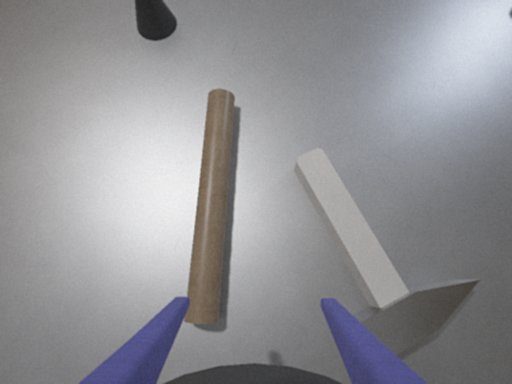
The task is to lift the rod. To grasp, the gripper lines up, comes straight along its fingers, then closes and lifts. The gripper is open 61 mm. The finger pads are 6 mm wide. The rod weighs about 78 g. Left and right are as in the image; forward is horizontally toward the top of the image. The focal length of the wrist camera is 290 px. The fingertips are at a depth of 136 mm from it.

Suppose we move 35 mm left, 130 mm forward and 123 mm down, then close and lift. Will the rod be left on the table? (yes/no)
no

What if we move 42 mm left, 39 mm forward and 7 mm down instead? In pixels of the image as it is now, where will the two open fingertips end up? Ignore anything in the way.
(118, 221) and (233, 222)
